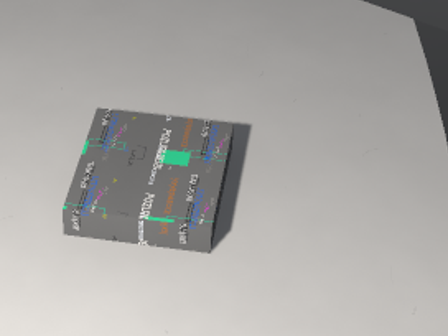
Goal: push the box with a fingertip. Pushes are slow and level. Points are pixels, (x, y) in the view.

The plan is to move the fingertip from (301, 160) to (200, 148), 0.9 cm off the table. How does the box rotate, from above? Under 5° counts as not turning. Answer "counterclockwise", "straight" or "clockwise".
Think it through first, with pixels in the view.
In the view, it goes mostly left.
The center of mass is at (151, 177).
The push's line passes above the center of mass.
Pushing left, above the center of mass, turns it counterclockwise.
Answer: counterclockwise
